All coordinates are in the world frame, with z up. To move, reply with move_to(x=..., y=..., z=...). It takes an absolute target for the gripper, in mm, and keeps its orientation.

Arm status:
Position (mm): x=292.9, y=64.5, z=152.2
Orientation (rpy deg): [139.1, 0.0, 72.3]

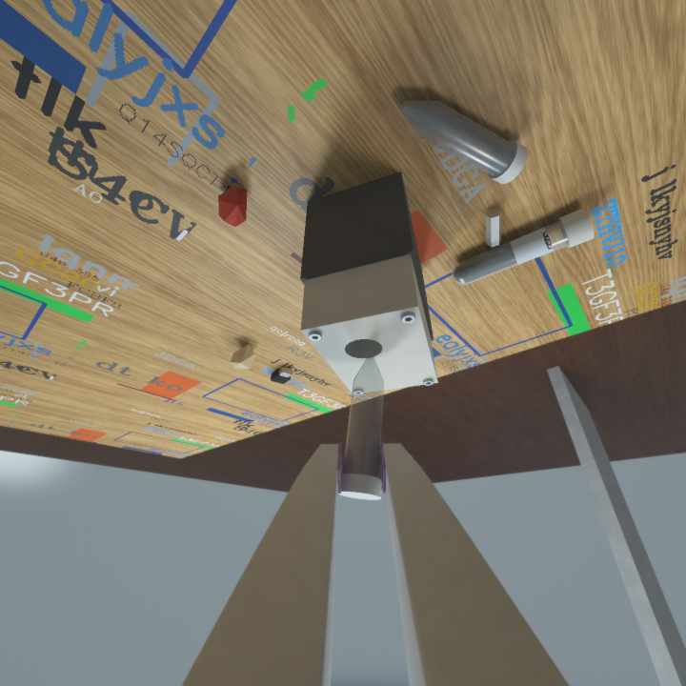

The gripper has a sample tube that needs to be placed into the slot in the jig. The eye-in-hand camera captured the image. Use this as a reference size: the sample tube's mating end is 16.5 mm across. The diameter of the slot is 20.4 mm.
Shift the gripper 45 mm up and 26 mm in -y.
move_to(x=292.9, y=38.5, z=197.2)
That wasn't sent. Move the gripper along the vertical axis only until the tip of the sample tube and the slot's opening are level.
move_to(x=292.9, y=64.5, z=151.8)
